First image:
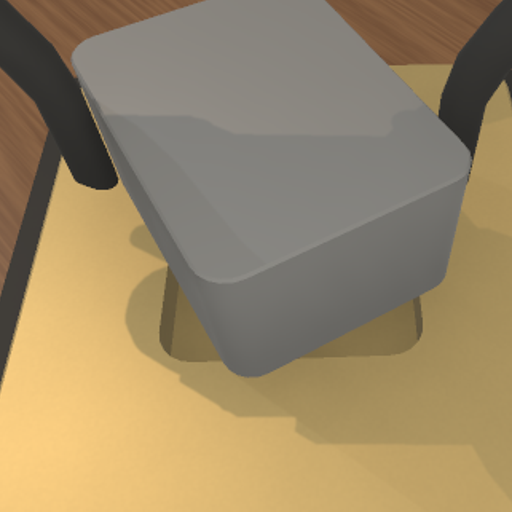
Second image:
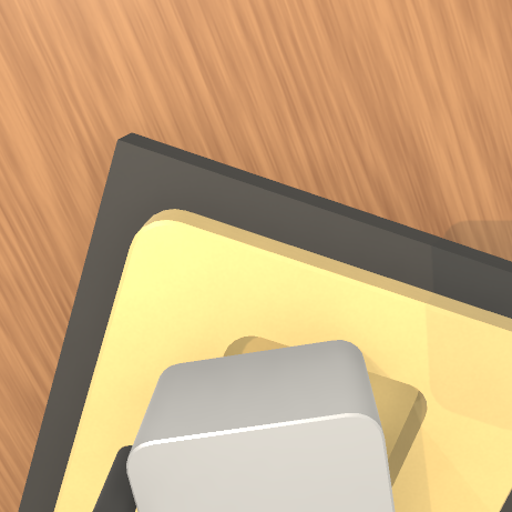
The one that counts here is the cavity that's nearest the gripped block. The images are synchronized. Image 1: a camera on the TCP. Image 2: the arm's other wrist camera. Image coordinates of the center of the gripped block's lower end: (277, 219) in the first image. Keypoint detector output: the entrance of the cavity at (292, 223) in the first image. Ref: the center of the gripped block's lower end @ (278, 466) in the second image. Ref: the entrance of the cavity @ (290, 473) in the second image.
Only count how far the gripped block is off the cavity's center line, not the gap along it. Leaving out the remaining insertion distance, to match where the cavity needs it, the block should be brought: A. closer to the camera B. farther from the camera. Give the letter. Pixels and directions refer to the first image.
A
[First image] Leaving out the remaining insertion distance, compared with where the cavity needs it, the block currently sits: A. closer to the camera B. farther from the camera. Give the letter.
B
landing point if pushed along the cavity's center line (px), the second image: (278, 466)
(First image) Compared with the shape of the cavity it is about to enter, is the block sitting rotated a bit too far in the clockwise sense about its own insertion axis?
No
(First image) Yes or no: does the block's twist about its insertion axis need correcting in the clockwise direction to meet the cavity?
Yes
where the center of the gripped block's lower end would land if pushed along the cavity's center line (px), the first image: (277, 220)
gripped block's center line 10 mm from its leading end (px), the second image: (278, 499)
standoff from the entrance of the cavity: 0 mm
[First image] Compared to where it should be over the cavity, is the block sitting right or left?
left
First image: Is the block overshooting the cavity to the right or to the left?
left
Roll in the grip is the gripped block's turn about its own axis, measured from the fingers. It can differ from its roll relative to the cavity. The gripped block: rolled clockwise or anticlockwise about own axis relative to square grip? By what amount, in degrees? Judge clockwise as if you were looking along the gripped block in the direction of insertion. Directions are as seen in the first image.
31° anticlockwise
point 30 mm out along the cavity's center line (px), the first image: (277, 86)
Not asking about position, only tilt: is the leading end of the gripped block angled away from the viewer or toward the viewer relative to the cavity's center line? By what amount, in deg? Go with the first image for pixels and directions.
0°
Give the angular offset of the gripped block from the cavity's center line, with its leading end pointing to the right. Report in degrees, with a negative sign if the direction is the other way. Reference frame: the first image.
0
